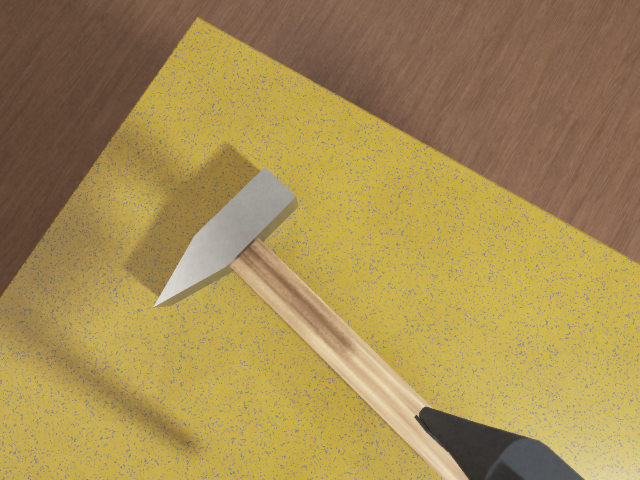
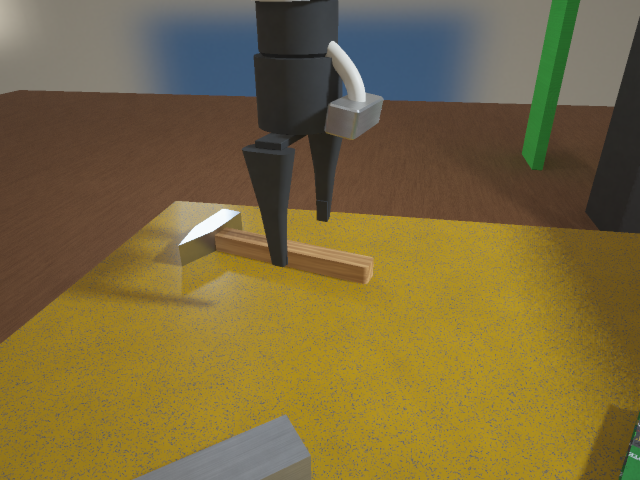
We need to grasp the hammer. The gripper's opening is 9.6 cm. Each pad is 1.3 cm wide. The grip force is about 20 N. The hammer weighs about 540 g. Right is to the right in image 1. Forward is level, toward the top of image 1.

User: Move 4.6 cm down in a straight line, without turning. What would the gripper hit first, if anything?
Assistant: The hammer
